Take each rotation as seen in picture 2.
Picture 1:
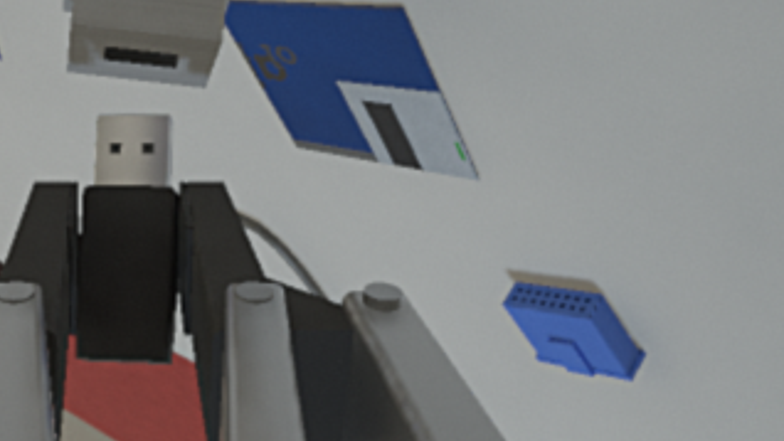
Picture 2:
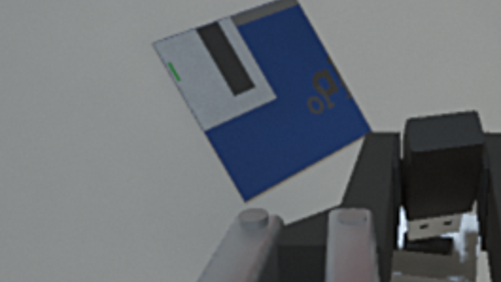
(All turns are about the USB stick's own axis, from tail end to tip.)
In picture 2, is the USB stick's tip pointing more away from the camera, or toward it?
away

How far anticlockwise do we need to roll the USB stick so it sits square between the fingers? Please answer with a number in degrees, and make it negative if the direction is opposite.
-11
